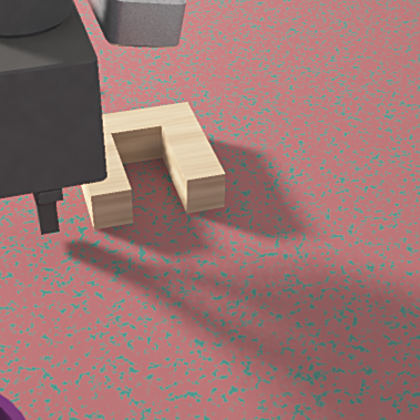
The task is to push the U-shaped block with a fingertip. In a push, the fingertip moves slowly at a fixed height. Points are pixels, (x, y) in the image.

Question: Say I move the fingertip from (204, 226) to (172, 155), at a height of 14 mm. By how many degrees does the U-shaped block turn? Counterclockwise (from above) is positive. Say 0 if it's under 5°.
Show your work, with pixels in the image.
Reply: In the image, it goes mostly up.
The center of mass is at (141, 157).
The push's line passes right of the center of mass.
Pushing up, right of the center of mass, turns it counterclockwise.
Answer: 20
